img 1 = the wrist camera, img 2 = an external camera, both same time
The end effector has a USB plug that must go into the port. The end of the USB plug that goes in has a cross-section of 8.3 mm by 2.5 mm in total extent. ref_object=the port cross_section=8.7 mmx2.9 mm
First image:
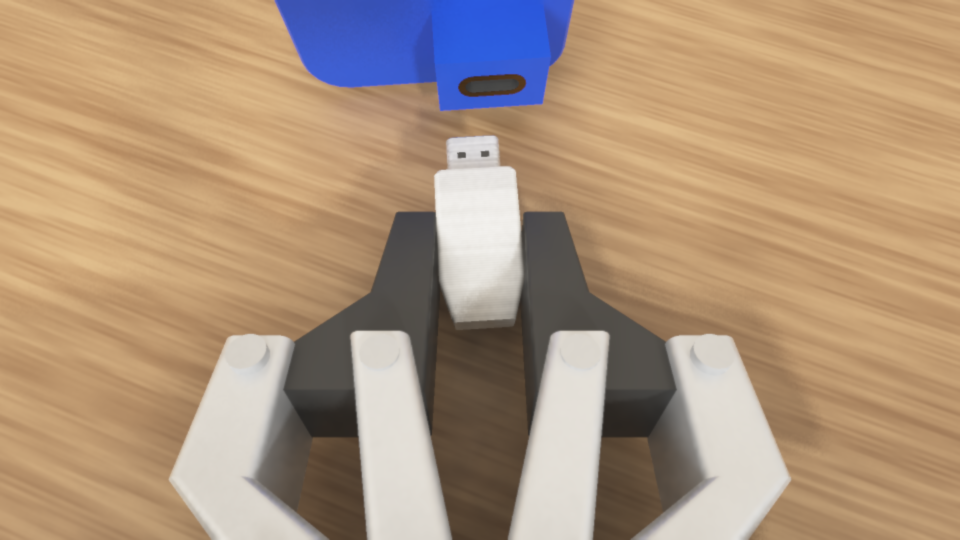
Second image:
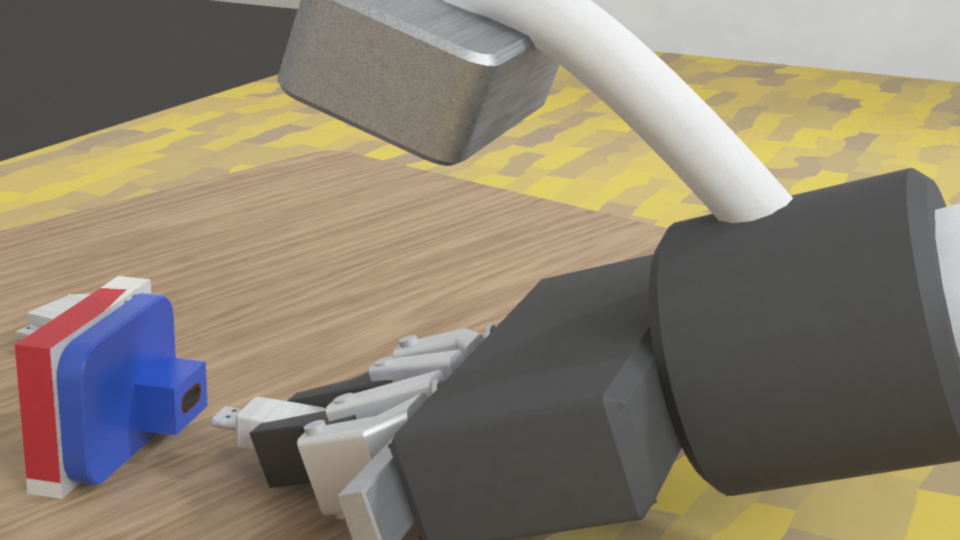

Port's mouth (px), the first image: (492, 85)
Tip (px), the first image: (472, 139)
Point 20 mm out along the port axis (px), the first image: (503, 197)
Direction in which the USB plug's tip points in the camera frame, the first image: [-0.06, -0.96, 0.29]
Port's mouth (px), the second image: (191, 397)
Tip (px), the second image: (218, 416)
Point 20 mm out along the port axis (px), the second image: (270, 407)
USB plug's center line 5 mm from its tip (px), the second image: (237, 419)
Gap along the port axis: 8.4 mm
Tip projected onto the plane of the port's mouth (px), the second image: (184, 411)
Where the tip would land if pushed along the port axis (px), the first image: (468, 94)
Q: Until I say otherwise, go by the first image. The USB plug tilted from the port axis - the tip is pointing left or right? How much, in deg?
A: 1° right
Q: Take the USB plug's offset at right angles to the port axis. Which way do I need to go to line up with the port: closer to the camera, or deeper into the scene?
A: Closer to the camera.
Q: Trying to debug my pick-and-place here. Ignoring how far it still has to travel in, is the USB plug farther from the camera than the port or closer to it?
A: Farther
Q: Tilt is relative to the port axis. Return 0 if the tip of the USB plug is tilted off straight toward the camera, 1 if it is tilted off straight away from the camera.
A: 0
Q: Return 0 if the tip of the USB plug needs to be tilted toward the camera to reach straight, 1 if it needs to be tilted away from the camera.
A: 1
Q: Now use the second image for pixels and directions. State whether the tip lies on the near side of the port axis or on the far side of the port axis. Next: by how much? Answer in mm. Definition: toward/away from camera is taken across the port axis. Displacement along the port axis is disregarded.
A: 2.6 mm to the near side
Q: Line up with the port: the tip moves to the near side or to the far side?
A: Far side
